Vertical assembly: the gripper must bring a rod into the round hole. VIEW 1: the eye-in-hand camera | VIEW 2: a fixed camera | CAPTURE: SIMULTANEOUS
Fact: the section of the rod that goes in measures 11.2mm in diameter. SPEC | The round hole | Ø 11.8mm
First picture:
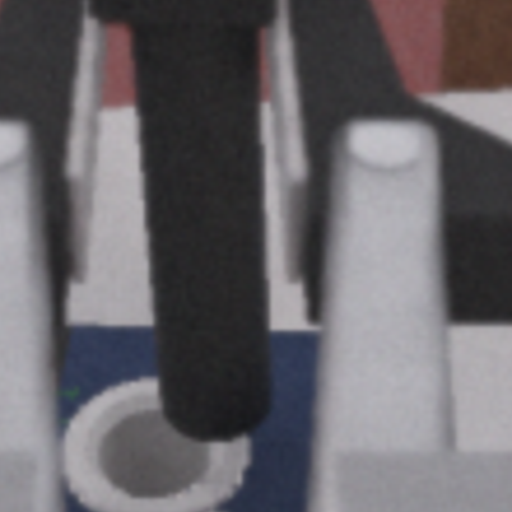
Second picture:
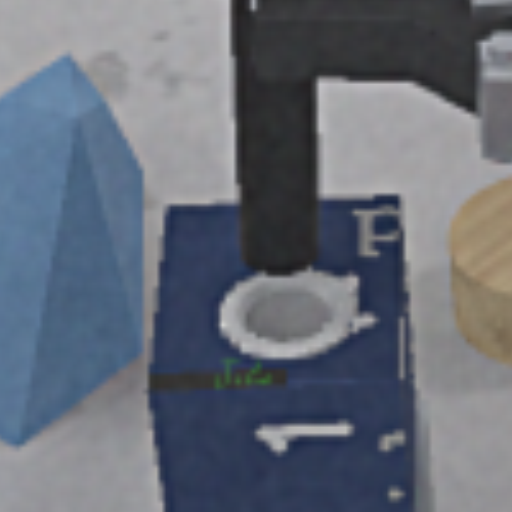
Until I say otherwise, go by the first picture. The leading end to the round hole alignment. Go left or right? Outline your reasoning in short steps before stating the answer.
Leading end at (216, 397), round hole at (155, 443)
Gap along the axis ≈ 5.4 mm
Pushed straight in, it lands at (217, 439)
Its miss has a component of 62.4 px right
Scale that way ≈ 9.94 px/mm
Offset = 62.4 / 9.94 = 6.3 mm
Final answer: left

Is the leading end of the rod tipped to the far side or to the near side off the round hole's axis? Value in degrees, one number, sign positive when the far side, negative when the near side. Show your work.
If it were straight, the rod would be seen about 47° from end-on
It's seen about 43° from end-on
Its rear end leans 47 - 43 = 4° to the near side, so its leading end points to the far side
Final answer: 4

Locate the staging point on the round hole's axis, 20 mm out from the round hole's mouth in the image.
(146, 282)

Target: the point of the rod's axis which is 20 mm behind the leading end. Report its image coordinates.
(207, 241)

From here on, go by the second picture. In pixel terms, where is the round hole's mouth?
(288, 309)

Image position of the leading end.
(280, 250)

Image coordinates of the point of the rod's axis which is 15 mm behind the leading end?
(277, 163)

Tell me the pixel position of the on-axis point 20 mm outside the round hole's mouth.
(275, 193)

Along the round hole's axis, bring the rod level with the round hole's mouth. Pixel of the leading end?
(283, 281)
